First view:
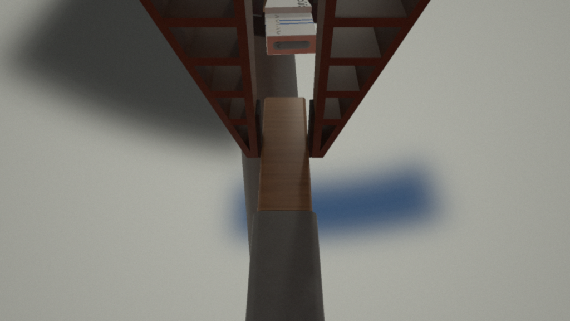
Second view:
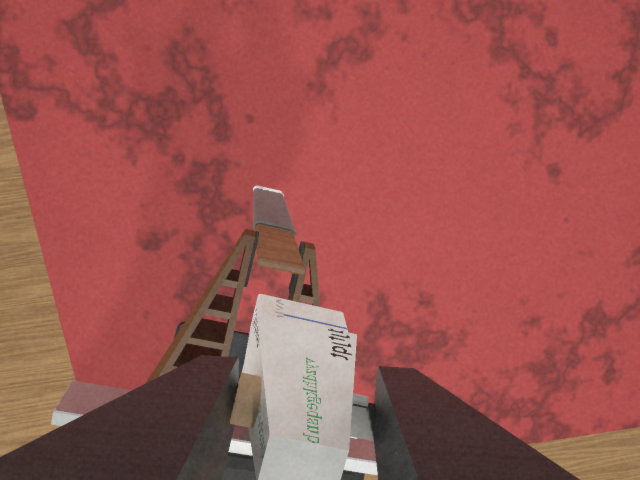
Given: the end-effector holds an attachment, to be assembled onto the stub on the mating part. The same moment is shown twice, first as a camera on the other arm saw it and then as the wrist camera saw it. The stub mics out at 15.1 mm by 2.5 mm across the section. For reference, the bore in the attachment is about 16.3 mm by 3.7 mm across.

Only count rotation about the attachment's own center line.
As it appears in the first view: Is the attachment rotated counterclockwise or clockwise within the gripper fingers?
Counterclockwise

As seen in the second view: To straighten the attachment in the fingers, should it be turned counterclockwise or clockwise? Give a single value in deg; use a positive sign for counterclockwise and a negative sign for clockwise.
10.6
